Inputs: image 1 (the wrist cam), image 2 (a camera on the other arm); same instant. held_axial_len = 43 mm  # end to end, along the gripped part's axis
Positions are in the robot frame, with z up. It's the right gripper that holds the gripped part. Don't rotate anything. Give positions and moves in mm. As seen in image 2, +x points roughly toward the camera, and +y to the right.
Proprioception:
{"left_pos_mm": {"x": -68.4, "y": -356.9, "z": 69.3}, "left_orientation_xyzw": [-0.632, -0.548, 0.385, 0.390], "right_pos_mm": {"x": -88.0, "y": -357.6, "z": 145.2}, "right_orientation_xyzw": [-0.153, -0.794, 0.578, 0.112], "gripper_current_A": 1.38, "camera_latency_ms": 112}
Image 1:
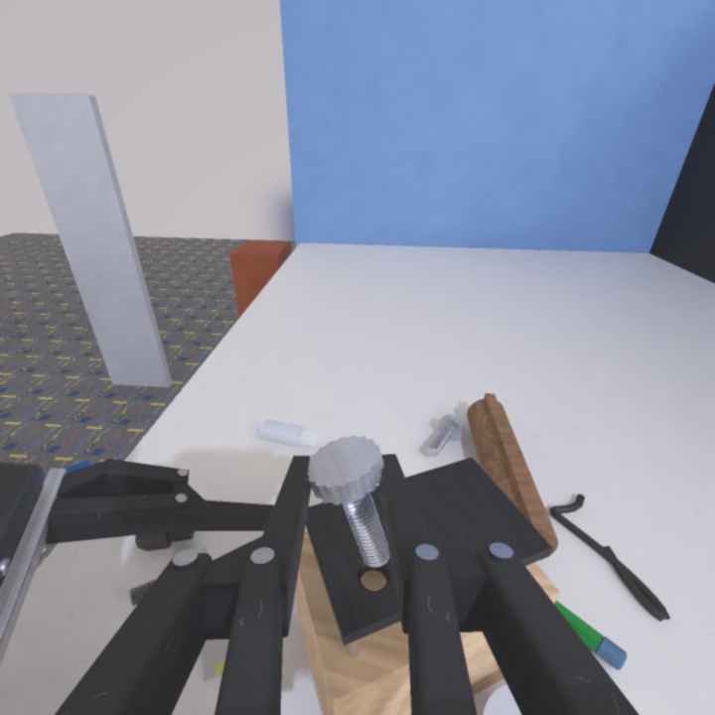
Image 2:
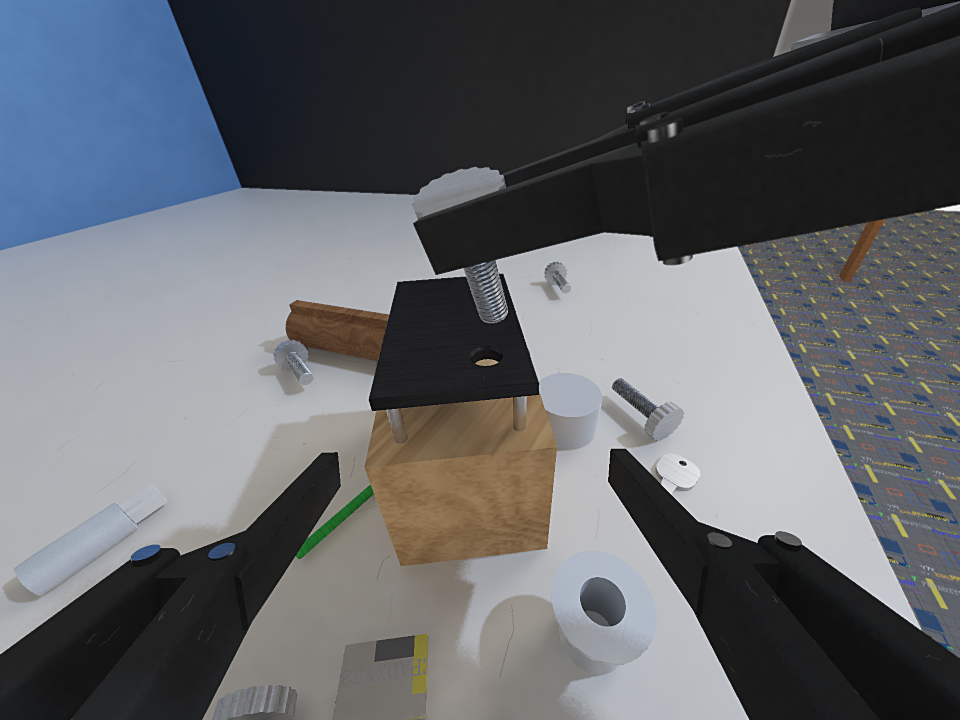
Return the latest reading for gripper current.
1.38 A
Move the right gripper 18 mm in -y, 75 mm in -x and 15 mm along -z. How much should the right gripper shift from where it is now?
{"x": -75.0, "y": -18.0, "z": -15.0}
